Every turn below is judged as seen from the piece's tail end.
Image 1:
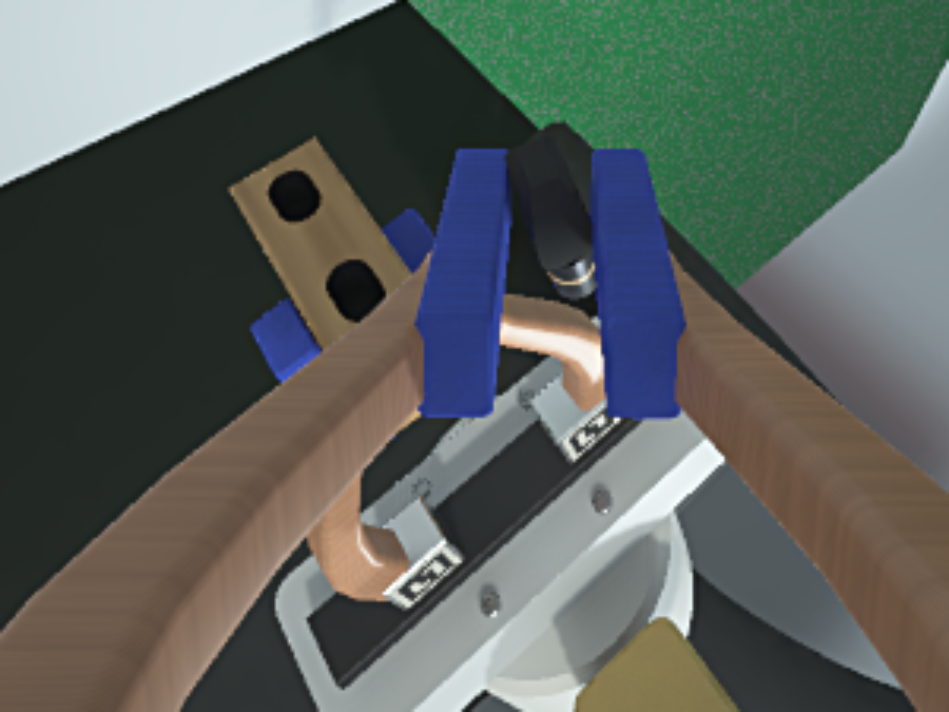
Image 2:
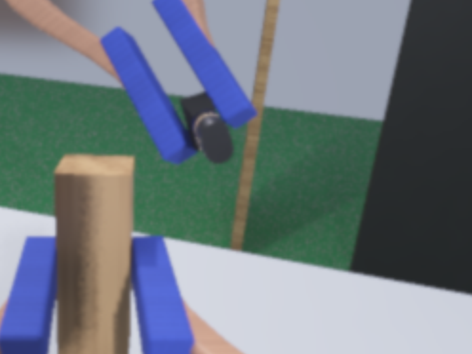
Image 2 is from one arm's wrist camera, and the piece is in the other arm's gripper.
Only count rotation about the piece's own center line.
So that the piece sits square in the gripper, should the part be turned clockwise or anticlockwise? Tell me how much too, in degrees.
Clockwise, 20°
